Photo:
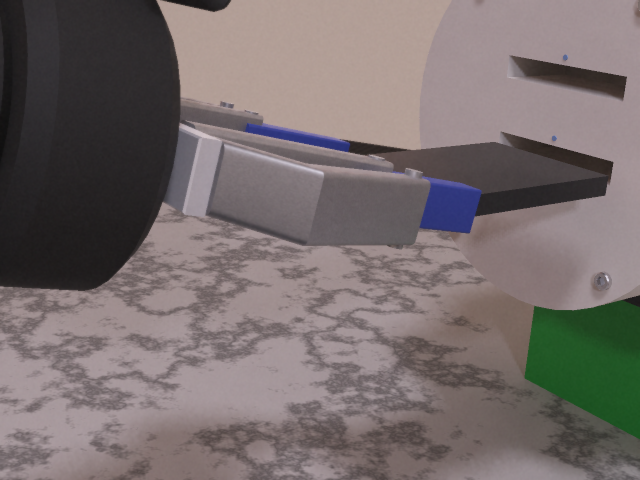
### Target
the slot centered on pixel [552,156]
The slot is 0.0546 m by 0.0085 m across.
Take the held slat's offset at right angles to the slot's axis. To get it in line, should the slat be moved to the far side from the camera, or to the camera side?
To the far side from the camera, 10 mm.

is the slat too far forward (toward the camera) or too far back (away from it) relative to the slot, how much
too far forward, 10 mm

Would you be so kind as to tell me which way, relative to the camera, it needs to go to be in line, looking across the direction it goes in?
Away from the camera

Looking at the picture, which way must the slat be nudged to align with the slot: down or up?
Up
